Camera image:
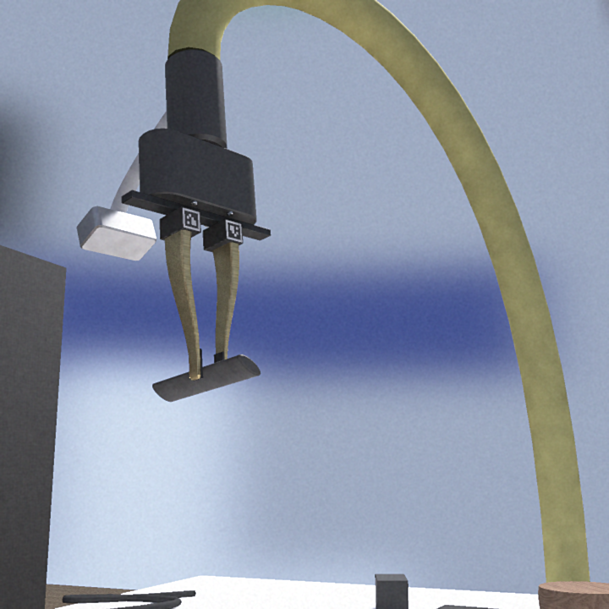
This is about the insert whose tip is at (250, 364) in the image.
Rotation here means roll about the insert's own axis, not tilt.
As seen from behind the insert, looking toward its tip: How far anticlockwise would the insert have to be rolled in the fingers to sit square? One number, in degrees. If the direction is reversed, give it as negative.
-31
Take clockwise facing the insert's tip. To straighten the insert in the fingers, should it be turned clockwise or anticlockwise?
Anticlockwise
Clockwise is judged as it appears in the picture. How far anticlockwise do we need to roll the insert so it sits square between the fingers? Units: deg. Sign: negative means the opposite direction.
31
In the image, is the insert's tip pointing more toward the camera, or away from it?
Toward
